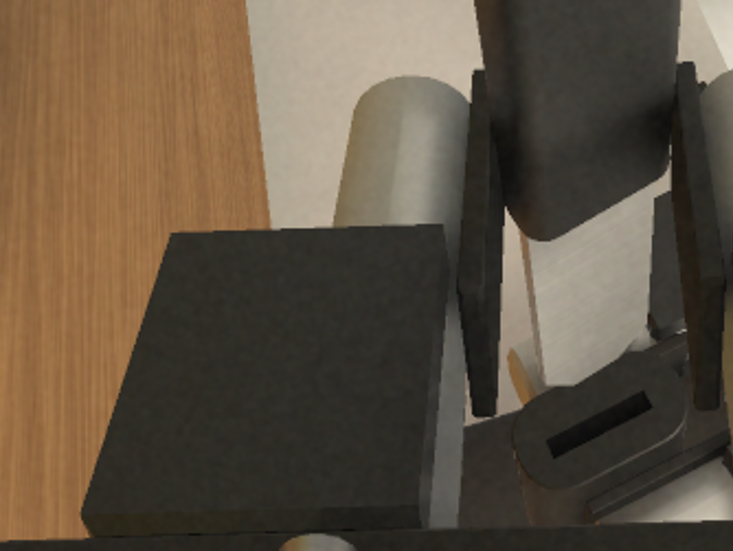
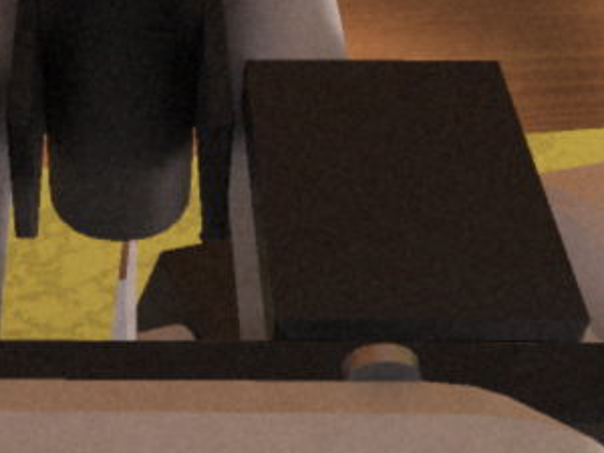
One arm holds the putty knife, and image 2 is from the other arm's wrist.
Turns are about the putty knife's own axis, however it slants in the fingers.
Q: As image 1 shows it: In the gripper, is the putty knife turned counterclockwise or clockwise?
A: Counterclockwise

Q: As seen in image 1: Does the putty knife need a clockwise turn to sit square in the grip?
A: Yes
